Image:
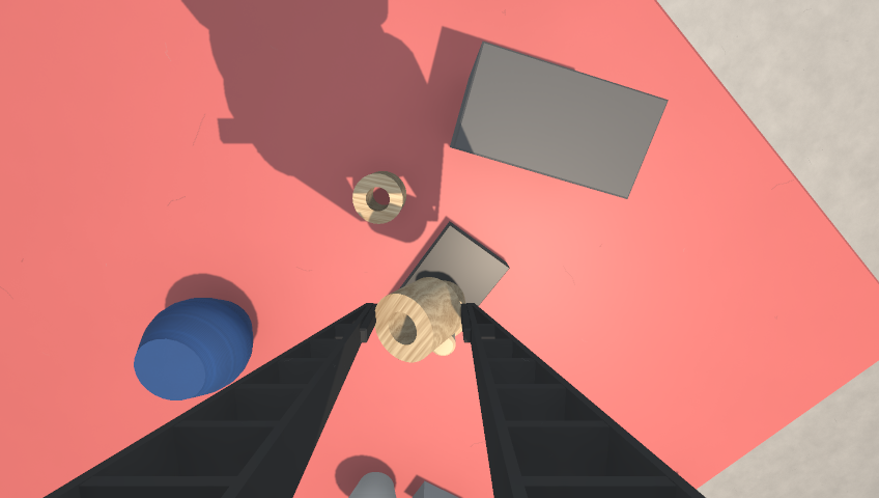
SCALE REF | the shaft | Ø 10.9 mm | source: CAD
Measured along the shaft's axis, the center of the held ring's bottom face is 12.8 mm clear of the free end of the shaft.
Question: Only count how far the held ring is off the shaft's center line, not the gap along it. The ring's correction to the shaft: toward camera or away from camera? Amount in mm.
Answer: Away from camera, 23.0 mm.

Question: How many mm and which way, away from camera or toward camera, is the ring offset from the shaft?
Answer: 23.0 mm toward the camera.

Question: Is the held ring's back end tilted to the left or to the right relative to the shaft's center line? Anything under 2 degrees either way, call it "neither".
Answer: Left

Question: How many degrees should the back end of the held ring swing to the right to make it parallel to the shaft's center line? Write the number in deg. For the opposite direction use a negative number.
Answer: +30

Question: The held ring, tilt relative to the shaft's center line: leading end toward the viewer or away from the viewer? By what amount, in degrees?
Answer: 0 degrees

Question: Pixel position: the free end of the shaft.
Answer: (442, 345)

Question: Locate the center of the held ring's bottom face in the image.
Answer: (434, 307)

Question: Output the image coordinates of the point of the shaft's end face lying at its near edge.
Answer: (443, 336)

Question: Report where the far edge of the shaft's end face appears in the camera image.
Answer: (442, 354)

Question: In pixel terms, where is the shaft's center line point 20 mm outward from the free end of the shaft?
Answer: (442, 372)

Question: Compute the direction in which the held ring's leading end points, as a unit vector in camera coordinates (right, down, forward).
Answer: [0.50, -0.22, 0.83]

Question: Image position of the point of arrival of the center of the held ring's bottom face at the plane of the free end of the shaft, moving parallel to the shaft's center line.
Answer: (434, 295)

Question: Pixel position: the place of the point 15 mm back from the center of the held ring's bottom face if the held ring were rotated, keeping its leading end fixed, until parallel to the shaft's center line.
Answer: (433, 325)

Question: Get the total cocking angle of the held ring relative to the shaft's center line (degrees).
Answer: 30
